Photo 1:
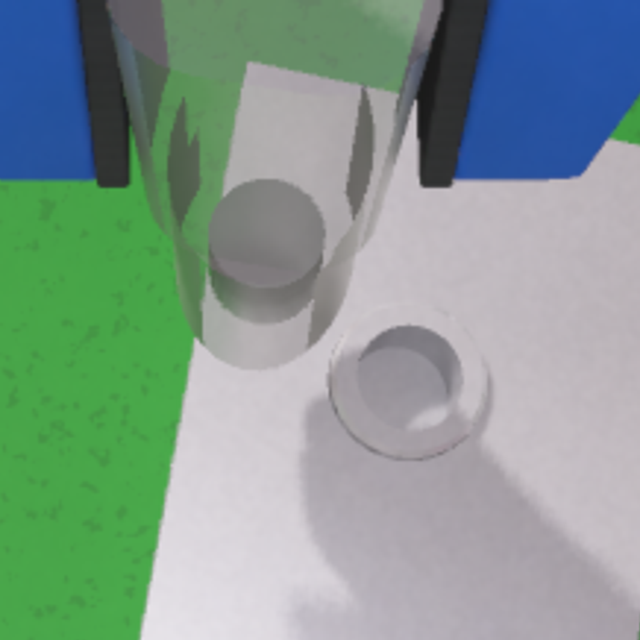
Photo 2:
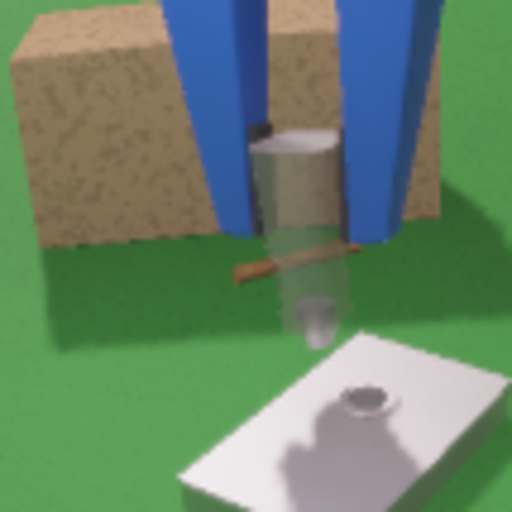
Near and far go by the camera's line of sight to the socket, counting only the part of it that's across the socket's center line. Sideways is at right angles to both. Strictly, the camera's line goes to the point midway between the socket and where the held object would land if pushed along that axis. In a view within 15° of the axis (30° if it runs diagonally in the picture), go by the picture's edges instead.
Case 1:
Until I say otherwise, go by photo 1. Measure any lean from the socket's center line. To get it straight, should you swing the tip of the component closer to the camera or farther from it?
farther

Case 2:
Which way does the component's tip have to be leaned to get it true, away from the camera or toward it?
Away

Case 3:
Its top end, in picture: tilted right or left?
left

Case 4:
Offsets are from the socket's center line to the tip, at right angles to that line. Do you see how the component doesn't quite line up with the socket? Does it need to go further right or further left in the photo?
It needs to go further right.
